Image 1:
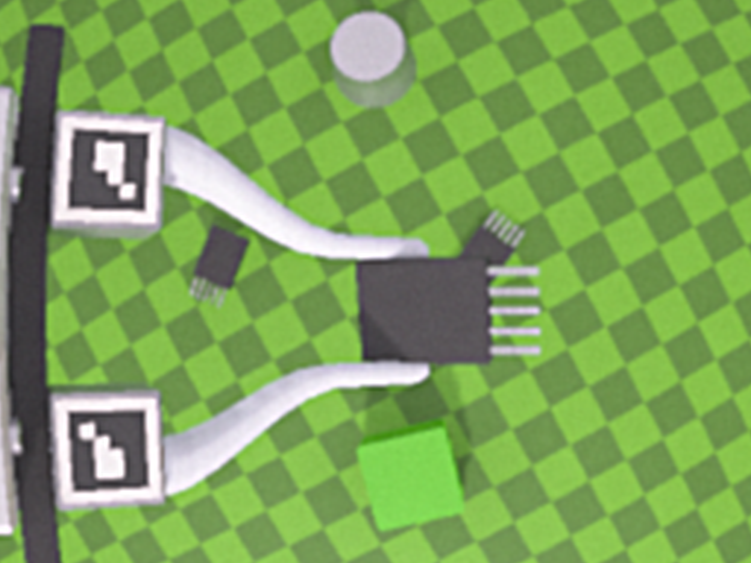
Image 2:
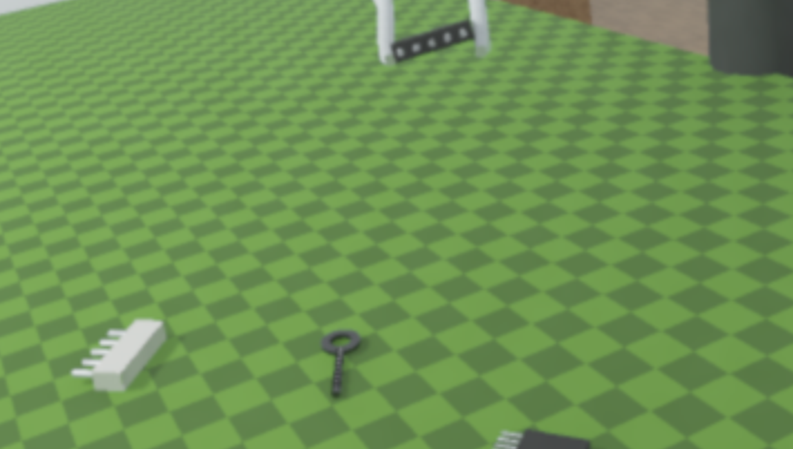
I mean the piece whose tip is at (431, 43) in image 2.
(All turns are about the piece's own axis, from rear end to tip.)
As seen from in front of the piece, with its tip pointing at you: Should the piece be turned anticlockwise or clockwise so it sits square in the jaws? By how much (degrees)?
12 degrees clockwise

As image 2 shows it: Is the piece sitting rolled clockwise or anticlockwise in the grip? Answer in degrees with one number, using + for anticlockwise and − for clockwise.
12

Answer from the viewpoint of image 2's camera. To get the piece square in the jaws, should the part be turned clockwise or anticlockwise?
clockwise
